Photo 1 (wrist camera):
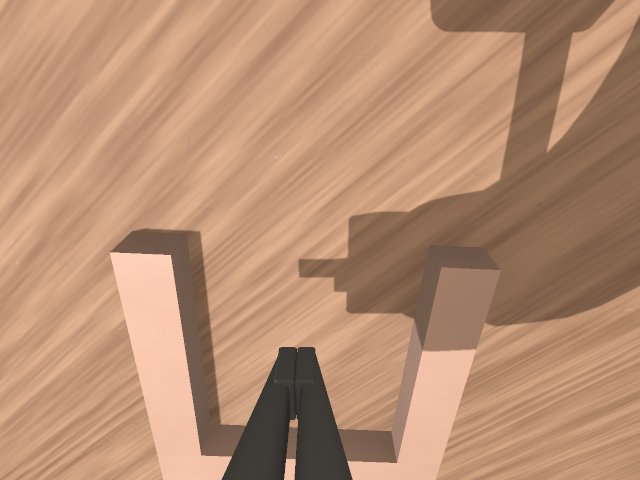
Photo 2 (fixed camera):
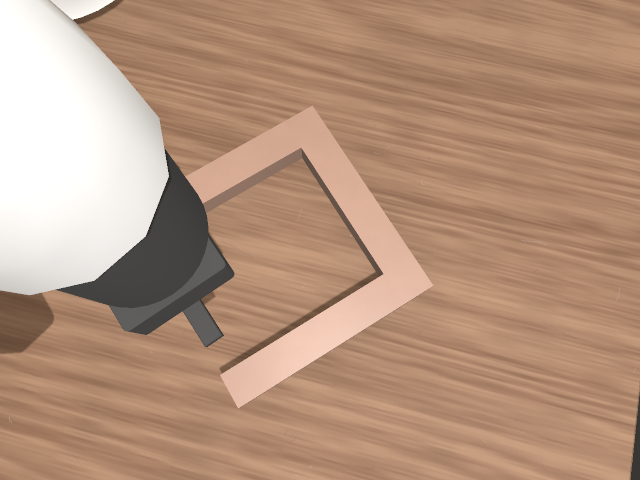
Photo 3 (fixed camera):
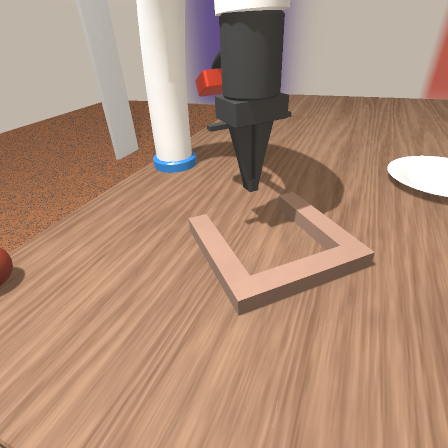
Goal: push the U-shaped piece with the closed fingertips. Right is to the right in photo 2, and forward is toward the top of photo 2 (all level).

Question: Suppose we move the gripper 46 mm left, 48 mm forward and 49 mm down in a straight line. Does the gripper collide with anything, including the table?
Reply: Yes
